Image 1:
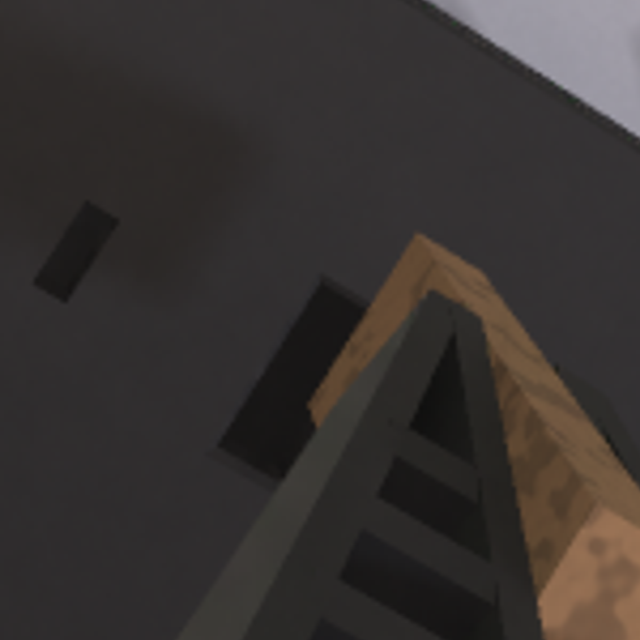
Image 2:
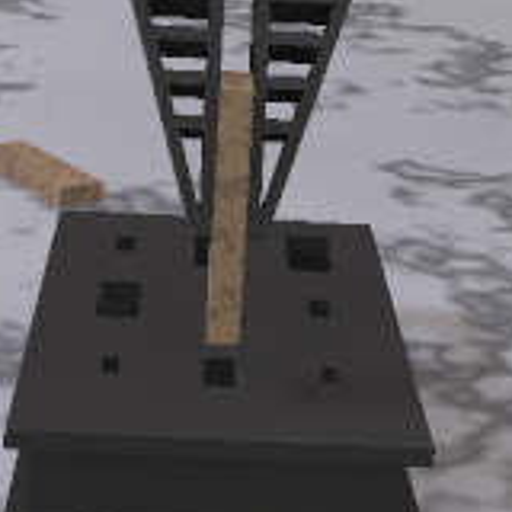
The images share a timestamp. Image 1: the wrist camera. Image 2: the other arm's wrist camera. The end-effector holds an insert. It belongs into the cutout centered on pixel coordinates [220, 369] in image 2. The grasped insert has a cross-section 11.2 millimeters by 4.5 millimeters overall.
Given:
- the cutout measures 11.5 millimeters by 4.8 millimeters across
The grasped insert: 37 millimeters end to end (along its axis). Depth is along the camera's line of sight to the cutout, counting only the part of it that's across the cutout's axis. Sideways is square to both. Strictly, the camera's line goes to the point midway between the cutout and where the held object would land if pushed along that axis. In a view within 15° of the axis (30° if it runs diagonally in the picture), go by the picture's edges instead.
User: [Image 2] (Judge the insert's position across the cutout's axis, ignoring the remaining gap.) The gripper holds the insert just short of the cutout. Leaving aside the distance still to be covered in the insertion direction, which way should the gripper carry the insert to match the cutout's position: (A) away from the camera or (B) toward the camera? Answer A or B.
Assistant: A

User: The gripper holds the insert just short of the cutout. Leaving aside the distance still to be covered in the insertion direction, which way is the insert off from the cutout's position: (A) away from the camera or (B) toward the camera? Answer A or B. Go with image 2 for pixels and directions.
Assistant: B
